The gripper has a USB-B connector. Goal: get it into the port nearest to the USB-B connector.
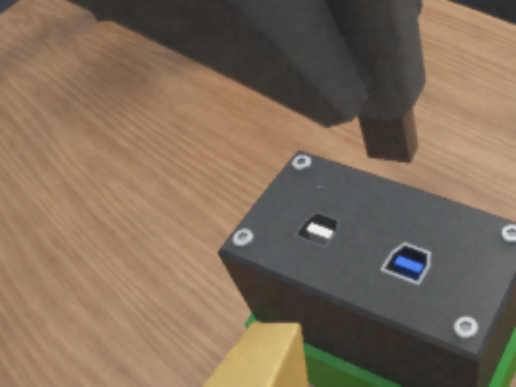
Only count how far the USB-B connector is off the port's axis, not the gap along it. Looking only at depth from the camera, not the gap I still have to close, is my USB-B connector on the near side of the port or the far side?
It's on the near side.
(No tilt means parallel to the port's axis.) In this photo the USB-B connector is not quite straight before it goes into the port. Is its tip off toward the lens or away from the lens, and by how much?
Toward the lens, 2°
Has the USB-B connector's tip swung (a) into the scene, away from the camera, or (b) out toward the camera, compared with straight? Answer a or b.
b
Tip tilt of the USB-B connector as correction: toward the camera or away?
As correction, the tip should be tilted 2° away from the camera.
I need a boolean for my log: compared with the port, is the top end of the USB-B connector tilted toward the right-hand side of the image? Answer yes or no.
no
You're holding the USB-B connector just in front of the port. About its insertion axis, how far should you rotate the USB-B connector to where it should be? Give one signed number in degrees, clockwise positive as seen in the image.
+8°
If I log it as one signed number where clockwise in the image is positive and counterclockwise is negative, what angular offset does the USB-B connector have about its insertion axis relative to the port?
-8°
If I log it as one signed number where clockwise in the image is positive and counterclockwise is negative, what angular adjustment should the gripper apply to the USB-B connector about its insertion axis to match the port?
8°
